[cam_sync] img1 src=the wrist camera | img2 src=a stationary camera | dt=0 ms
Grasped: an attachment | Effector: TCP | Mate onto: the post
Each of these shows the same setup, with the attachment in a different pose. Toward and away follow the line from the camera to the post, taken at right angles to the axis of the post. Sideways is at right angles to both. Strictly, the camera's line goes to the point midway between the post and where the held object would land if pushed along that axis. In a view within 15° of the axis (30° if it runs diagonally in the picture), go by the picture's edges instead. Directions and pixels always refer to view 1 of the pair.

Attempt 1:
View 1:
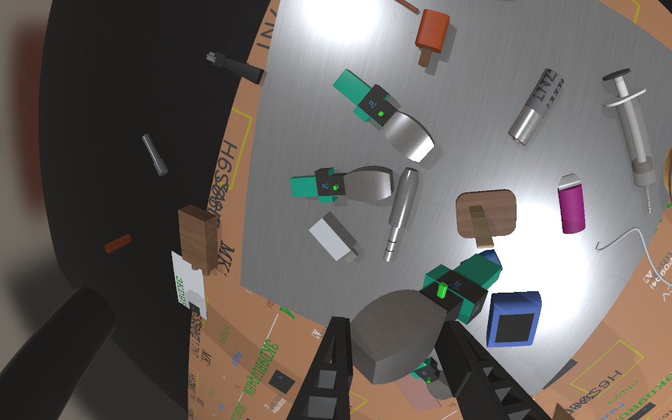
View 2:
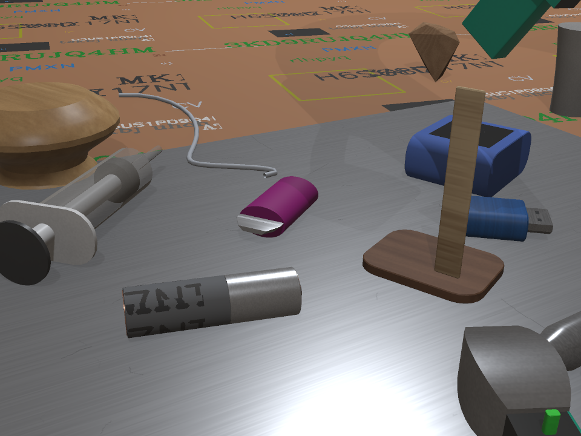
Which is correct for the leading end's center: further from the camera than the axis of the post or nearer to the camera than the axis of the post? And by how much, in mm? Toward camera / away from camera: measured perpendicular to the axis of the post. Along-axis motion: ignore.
2.6 mm further

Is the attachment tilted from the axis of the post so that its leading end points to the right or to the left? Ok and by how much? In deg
32 degrees right

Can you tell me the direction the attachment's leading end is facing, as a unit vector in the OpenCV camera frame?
[0.81, -0.25, 0.52]

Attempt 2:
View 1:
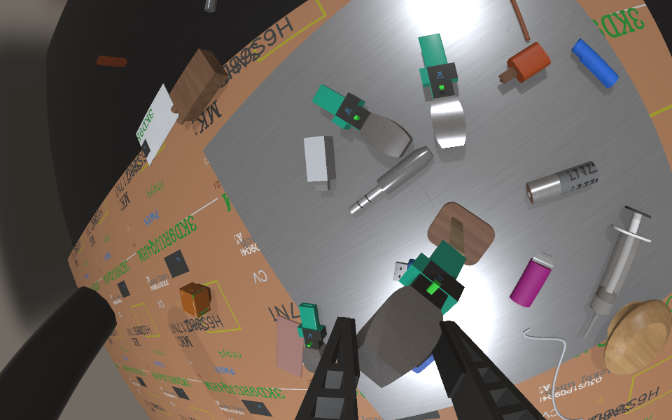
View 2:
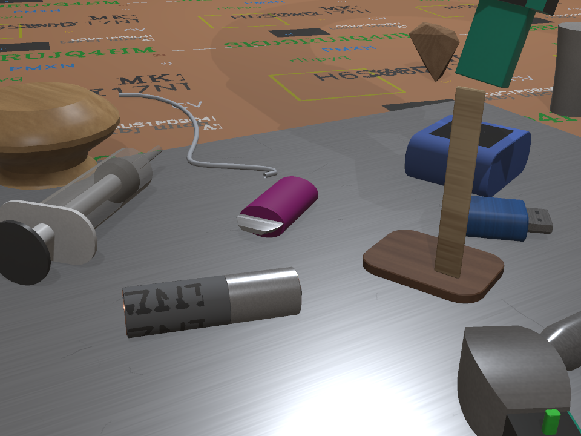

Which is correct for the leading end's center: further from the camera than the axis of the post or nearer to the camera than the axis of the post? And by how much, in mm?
0.2 mm further

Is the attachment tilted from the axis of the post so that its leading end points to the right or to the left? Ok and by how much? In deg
14 degrees right

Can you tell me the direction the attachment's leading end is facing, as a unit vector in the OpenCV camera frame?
[0.59, -0.33, 0.74]

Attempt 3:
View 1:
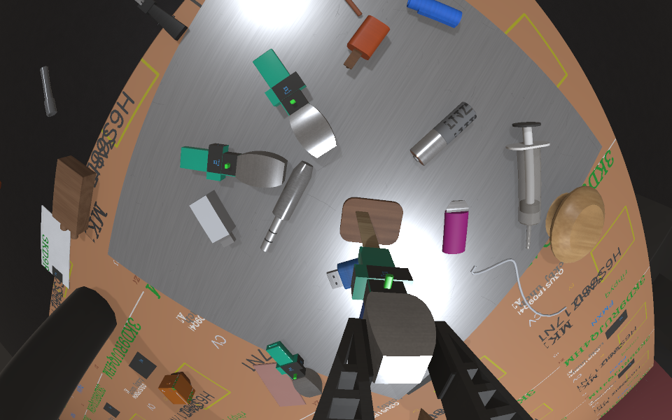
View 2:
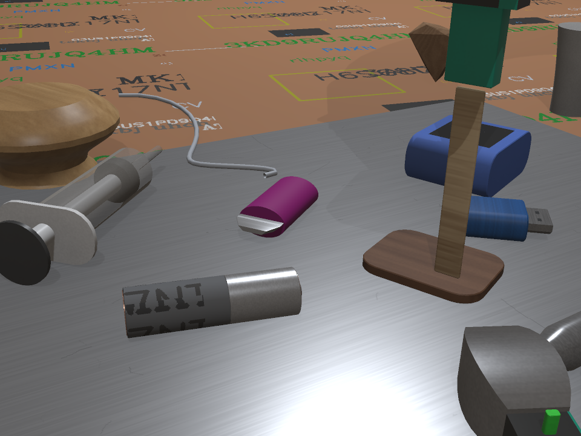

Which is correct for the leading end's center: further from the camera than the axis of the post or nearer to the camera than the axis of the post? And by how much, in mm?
0.0 mm

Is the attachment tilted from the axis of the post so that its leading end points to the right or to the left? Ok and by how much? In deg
0 degrees

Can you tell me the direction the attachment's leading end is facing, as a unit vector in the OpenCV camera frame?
[0.00, -0.31, 0.95]

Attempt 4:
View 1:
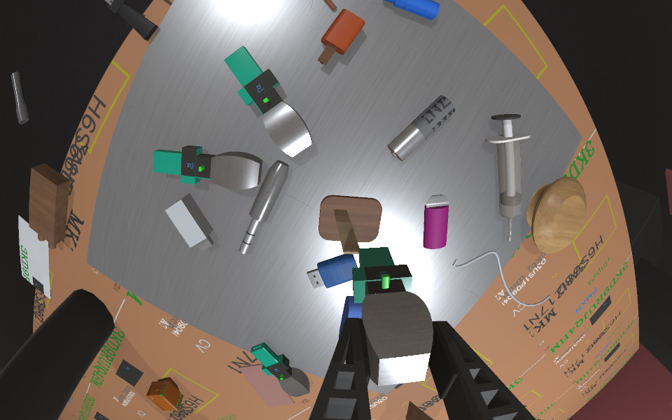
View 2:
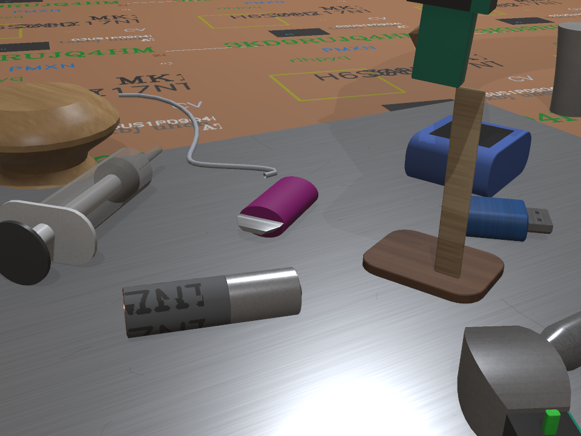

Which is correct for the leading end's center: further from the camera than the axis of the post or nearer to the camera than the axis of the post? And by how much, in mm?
4.0 mm further

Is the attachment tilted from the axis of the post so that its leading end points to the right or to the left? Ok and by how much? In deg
4 degrees right

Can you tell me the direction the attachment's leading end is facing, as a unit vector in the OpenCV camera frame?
[0.00, -0.31, 0.95]

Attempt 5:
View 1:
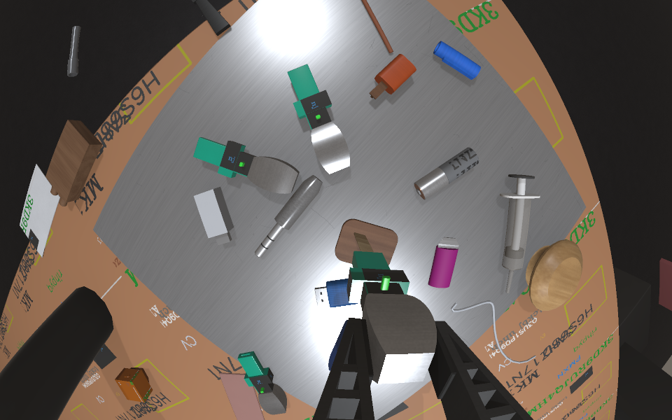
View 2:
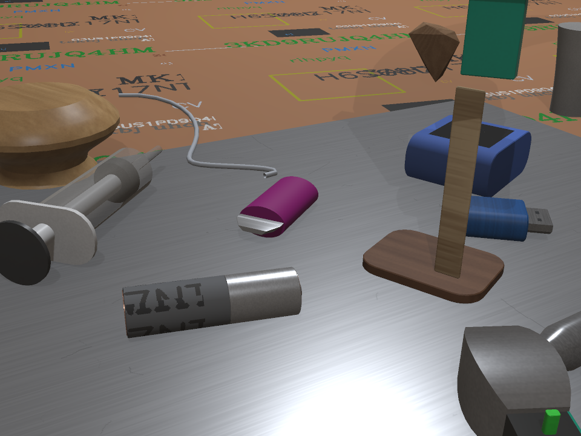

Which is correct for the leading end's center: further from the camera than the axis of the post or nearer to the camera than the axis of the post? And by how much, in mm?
8.1 mm nearer

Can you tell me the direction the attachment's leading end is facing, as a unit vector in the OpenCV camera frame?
[-0.05, -0.27, 0.96]

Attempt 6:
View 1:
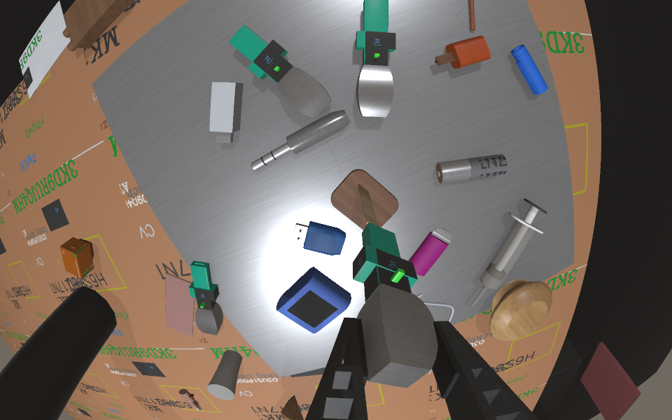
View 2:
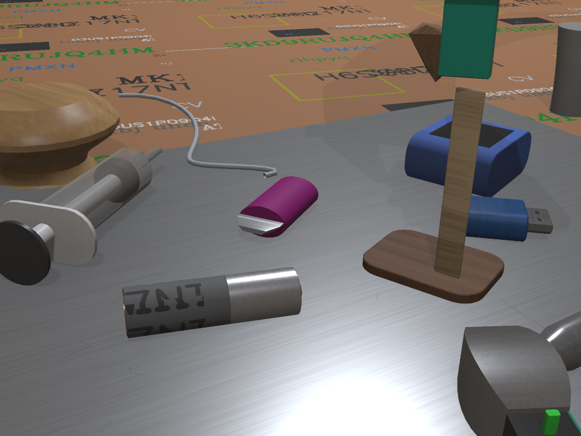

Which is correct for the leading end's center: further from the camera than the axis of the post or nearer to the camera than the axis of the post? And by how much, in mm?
1.7 mm further

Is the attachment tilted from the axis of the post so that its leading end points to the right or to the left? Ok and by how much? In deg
3 degrees right

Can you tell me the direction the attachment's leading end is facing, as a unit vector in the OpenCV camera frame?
[0.03, -0.49, 0.87]
